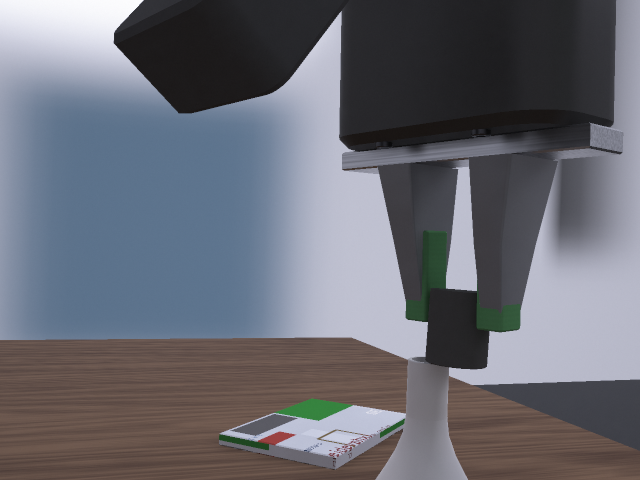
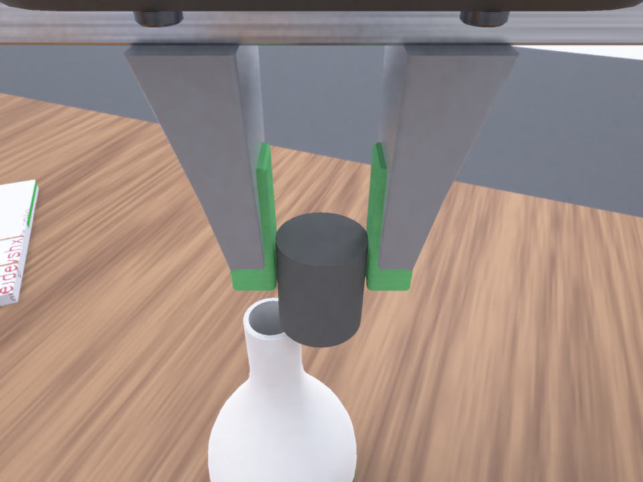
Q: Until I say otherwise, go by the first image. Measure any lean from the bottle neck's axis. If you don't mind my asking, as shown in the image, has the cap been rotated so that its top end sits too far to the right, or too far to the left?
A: Its top end sits 2° too far to the right.
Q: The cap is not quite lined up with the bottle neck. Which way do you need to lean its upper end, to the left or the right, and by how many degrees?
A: To the left, 2°
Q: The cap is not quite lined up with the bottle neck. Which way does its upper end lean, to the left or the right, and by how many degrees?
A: To the right, 2°
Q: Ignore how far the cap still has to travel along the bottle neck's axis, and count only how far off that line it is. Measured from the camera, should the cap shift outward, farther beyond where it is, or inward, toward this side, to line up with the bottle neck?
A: Outward
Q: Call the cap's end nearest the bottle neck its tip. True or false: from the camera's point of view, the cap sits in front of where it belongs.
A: True
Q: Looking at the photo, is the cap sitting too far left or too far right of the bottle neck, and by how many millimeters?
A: Too far right, 8 mm
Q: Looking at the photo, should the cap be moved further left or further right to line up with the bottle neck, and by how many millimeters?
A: Further left, 8 mm
